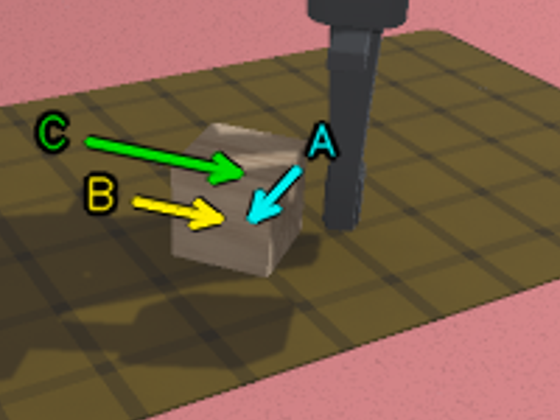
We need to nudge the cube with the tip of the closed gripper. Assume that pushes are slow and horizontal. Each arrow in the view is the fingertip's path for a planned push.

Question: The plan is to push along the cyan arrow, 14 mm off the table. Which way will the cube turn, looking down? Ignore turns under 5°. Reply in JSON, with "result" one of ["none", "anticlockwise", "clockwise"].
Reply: {"result": "clockwise"}
